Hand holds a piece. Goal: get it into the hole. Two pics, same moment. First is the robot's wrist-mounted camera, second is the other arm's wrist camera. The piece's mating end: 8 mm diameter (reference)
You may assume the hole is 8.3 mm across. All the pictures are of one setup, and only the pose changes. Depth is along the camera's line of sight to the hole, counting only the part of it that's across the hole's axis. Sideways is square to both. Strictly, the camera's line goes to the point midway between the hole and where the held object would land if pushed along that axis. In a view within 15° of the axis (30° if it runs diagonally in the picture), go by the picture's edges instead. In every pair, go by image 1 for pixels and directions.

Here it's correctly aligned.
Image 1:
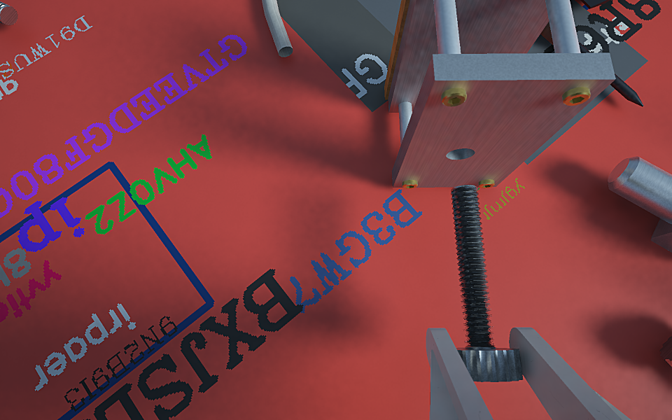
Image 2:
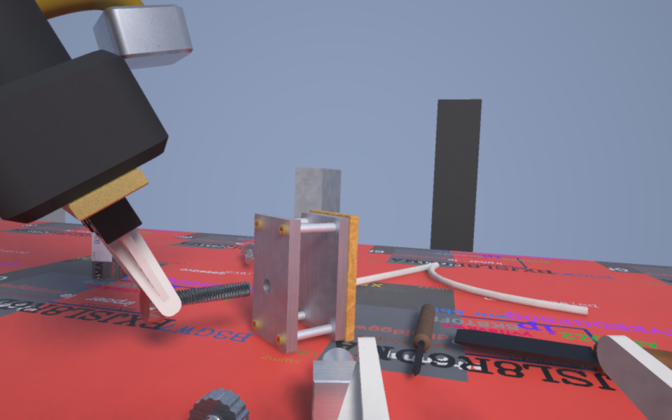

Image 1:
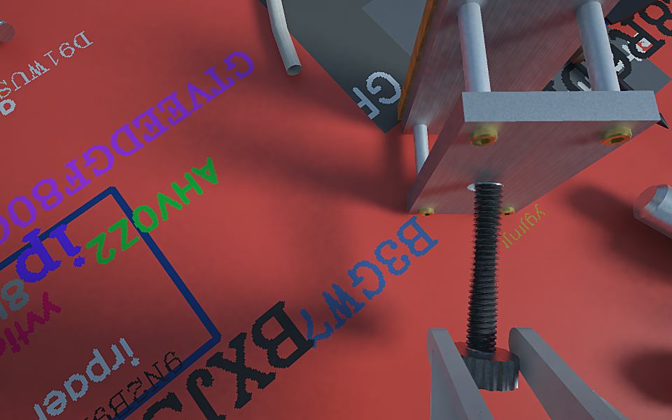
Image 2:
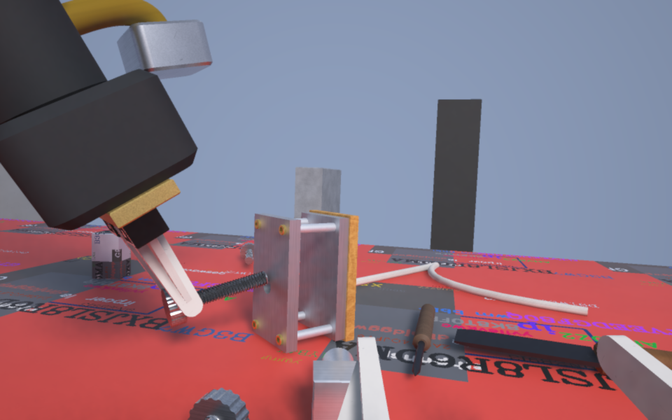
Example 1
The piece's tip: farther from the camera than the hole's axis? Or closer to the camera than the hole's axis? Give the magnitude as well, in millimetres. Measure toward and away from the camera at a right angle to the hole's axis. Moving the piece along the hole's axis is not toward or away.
Closer, 4.5 mm
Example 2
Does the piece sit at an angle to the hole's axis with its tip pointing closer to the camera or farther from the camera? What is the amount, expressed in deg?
Closer, 9 degrees

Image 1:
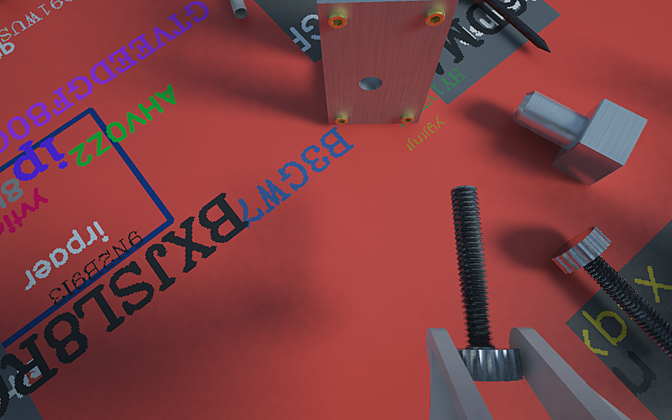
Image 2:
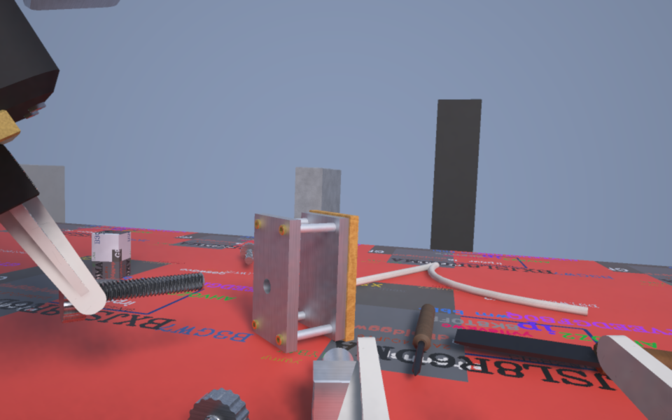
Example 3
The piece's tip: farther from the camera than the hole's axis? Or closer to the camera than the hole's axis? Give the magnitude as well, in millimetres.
Closer, 8.8 mm
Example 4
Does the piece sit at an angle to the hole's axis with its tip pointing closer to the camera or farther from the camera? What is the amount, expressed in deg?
0 degrees

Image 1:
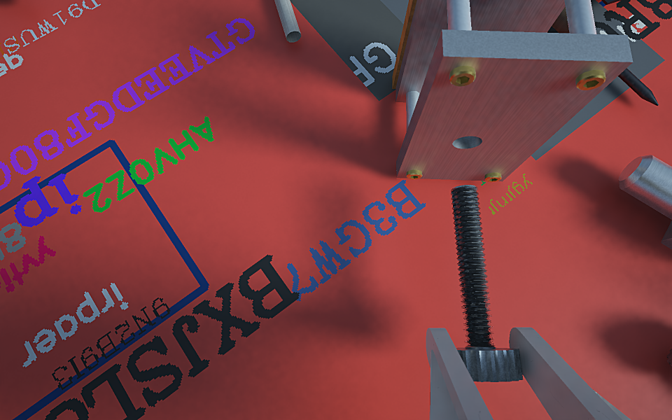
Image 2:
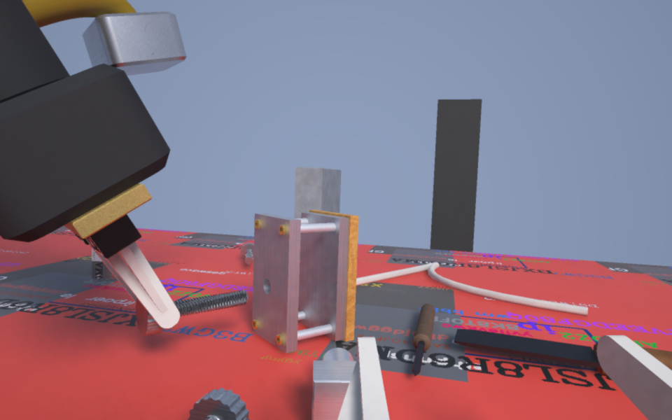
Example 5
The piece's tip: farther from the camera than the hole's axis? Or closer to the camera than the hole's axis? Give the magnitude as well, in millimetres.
Farther, 4.1 mm
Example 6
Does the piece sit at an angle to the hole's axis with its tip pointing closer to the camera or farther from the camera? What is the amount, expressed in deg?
Closer, 1 degree

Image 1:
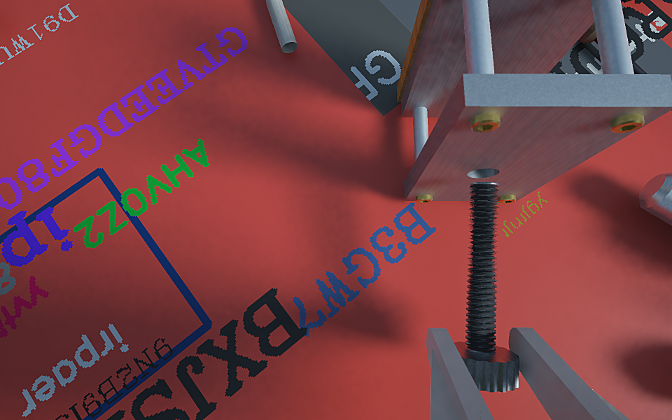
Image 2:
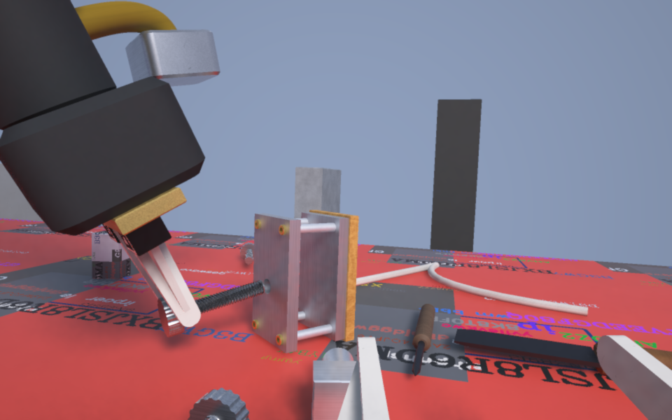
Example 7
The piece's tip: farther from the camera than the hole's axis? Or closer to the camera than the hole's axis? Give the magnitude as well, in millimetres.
Closer, 0.1 mm
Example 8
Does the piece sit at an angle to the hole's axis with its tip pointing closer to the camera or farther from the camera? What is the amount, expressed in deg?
Closer, 9 degrees
